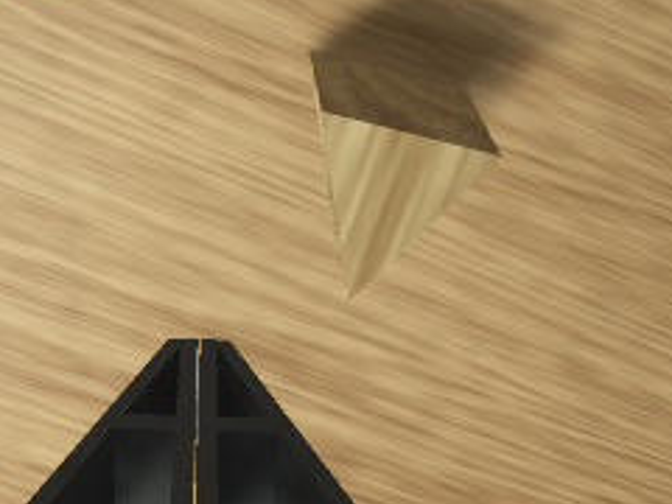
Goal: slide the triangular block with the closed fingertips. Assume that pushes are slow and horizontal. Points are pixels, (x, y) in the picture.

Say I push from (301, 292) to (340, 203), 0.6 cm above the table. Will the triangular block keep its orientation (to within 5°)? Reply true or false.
true
